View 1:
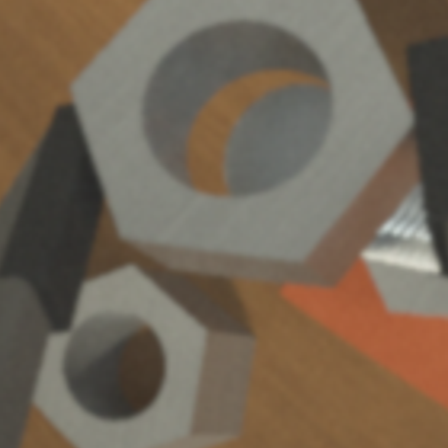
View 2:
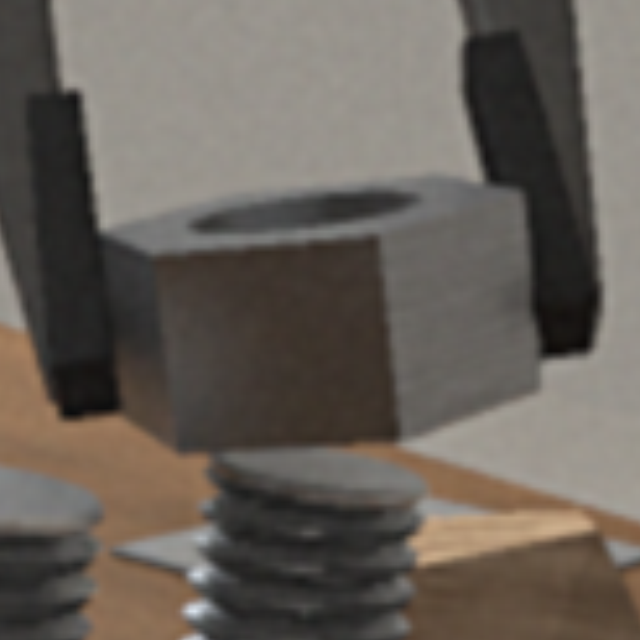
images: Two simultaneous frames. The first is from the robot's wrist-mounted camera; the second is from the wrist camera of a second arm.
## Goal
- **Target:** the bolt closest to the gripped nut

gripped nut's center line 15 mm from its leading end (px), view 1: [246, 119]
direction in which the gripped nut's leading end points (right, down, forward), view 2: [0.14, 0.97, 0.19]
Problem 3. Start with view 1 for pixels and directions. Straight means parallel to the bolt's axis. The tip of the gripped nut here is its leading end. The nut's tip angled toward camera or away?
away
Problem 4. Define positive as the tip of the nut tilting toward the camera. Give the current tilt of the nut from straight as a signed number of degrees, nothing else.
-11
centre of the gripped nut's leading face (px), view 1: [273, 149]
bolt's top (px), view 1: [293, 157]
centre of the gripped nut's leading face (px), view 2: [326, 405]
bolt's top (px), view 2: [318, 465]
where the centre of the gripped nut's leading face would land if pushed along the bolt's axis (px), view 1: [293, 157]
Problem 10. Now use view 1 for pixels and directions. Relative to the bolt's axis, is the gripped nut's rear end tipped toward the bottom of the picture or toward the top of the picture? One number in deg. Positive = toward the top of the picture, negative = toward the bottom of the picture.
+10
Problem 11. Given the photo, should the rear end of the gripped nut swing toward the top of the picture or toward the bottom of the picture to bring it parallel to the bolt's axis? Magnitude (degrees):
10° down
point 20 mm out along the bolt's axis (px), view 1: [223, 130]
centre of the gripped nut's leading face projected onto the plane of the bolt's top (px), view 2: [317, 465]
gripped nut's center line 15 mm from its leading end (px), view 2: [310, 263]
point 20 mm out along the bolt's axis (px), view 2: [346, 275]
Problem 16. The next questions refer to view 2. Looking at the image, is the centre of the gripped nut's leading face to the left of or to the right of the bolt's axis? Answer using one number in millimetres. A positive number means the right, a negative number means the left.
-0.1
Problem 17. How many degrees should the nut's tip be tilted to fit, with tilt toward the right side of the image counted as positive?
-14°
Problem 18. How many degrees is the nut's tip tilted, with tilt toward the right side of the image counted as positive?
14°
